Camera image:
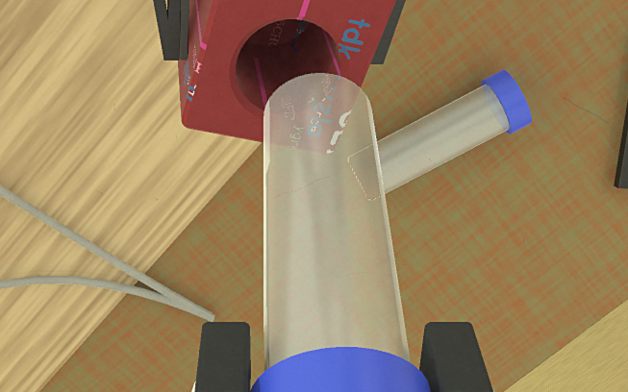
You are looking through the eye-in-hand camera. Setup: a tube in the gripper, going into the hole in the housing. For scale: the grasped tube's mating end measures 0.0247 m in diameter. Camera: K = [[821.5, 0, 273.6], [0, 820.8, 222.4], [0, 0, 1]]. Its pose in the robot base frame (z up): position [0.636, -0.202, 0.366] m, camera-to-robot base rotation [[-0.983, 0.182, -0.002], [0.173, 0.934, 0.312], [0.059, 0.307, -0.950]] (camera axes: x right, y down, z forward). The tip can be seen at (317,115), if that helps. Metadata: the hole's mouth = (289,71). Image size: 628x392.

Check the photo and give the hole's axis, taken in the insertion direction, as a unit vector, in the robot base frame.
[0.00, -0.37, -0.93]

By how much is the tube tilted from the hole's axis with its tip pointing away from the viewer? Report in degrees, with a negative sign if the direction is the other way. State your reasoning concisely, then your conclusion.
If it were straight, the tube would be seen about 33° from end-on
It's seen about 38° from end-on
Its back end leans 38 - 33 = 5° away from the viewer, so its tip points toward the viewer
Answer: -5

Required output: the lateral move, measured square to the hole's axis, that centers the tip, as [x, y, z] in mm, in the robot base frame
[4.1, -4.2, 1.7]

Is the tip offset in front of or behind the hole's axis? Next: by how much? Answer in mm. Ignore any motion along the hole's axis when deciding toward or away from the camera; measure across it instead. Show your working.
Tip at (317,115), hole at (289,71)
Gap along the axis ≈ 13.8 mm
Pushed straight in, it lands at (308,85)
Its miss has a component of 18.3 px away from the viewer
Scale that way ≈ 3.64 px/mm
Offset = 18.3 / 3.64 = 5.0 mm
Answer: 5.0 mm behind

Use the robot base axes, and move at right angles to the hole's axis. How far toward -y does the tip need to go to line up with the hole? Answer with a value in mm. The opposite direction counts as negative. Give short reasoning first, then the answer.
Move to the right ≈ -3.5 mm, along [-0.99, -0.11, 0.05]
Move away from the viewer ≈ -5.0 mm, along [-0.12, 0.92, -0.37]
y: -3.5 × -0.11 + -5.0 × 0.92 = -4.2 mm
Answer: +4.2

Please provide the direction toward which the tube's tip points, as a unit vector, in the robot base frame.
[-0.12, -0.44, -0.89]

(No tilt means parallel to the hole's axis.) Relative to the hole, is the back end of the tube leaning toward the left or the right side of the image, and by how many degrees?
Toward the left side, 8 degrees
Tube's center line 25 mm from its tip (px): (323,190)
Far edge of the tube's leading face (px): (327,151)
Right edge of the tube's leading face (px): (365,105)
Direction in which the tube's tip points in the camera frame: [-0.01, -0.71, 0.70]
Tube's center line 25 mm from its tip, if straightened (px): (336,180)
